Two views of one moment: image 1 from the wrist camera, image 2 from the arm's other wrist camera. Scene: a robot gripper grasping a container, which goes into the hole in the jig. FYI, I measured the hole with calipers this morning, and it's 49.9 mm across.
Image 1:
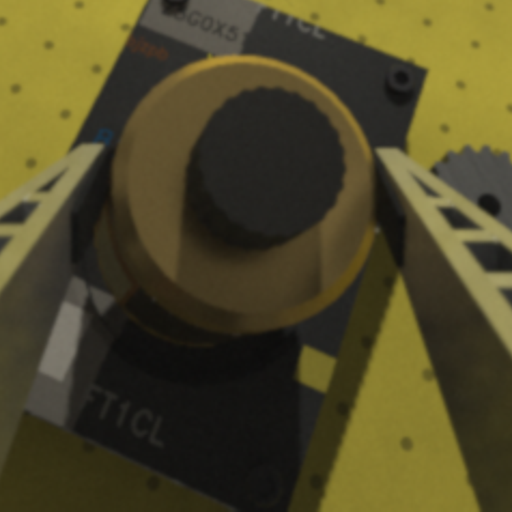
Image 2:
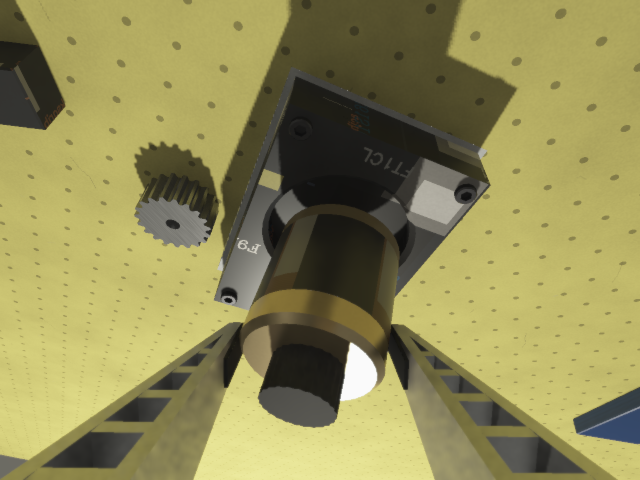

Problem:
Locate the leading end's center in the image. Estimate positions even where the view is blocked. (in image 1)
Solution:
[199, 234]
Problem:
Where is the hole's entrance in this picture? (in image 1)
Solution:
[203, 238]
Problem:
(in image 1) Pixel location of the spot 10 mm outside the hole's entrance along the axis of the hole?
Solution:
[204, 230]
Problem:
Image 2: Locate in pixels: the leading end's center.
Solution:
[340, 247]
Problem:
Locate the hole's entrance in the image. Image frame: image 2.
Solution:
[338, 238]
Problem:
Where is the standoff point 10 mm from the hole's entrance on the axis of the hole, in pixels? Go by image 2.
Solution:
[337, 258]
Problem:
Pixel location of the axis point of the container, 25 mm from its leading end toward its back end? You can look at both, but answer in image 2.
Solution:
[325, 303]
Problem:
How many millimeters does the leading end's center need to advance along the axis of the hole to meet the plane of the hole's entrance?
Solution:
4 mm
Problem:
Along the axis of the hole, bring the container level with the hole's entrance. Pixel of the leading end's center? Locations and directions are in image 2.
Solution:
[340, 238]
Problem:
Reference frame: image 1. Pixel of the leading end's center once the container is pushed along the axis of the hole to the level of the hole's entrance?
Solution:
[199, 237]
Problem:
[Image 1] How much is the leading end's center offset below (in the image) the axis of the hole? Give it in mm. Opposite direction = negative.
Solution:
0
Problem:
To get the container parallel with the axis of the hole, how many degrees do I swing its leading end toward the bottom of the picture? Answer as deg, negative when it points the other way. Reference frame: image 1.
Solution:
-0.6
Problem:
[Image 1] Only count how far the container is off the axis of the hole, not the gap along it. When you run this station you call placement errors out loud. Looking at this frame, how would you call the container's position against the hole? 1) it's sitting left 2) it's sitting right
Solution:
1
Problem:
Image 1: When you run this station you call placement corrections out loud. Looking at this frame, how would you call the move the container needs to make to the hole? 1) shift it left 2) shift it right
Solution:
2
